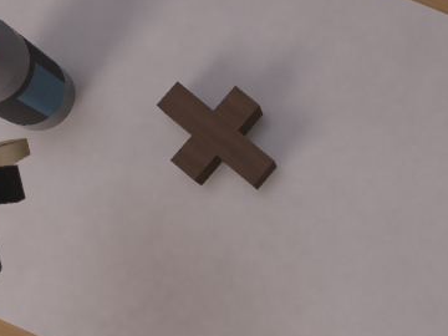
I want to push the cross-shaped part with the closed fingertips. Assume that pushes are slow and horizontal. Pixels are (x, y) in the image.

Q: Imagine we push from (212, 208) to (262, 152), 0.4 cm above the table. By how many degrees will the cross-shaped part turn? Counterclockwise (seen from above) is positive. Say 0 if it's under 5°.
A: 31
